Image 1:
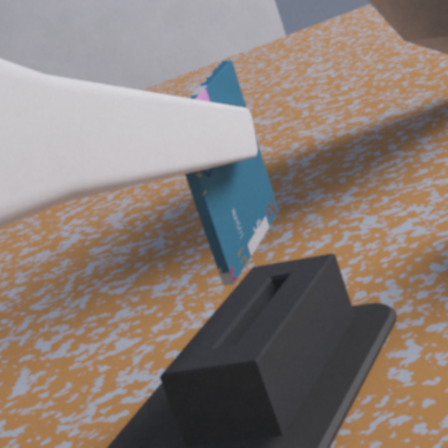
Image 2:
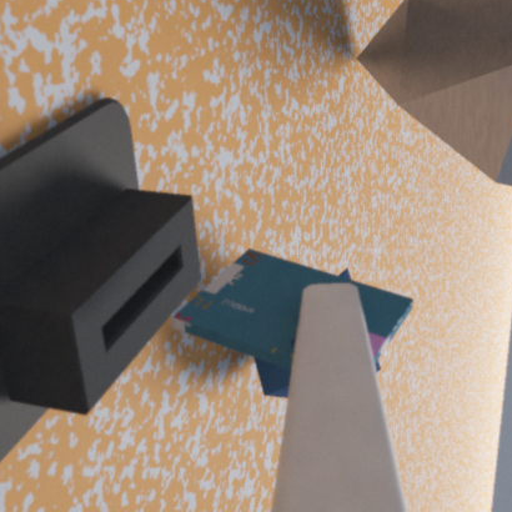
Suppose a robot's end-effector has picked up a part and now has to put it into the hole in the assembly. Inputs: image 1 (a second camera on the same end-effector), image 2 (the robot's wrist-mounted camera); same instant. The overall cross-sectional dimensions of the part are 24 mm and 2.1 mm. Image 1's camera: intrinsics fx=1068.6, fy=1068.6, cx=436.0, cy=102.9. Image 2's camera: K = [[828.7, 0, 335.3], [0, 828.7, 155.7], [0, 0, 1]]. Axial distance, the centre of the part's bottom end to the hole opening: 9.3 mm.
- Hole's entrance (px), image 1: (253, 308)
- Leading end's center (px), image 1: (252, 246)
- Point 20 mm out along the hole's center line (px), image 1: (217, 206)
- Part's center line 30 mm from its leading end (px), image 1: (204, 98)
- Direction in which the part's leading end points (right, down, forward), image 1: [0.21, 0.89, 0.40]
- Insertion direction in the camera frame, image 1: [0.27, 0.93, 0.24]
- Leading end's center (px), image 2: (212, 285)
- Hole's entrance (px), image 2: (146, 294)
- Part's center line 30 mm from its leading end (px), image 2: (375, 338)
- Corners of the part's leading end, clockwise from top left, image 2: (171, 316), (248, 248), (248, 257), (171, 327)
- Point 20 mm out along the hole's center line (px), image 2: (258, 310)
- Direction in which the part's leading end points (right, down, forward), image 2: [-0.91, -0.23, 0.36]
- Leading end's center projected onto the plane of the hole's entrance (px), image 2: (163, 278)
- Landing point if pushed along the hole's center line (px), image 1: (268, 292)
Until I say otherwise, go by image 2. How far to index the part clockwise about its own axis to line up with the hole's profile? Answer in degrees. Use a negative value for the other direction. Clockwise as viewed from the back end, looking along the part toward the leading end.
0
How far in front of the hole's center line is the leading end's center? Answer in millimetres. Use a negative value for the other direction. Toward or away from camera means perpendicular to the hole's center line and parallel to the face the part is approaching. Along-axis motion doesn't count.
-5
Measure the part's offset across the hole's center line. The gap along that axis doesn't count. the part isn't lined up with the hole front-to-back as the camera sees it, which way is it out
back, away from the camera
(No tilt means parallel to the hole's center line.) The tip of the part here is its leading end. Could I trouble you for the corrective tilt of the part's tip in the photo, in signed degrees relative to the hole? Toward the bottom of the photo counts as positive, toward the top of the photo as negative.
+9°
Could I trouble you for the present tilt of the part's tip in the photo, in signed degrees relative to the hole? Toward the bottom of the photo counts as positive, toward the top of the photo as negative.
-9°
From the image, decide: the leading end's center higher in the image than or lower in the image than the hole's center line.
Higher
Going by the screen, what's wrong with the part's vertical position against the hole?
It's high
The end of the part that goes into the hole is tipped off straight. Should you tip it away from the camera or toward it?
toward
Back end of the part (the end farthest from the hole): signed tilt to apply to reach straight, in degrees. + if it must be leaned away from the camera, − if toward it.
4°
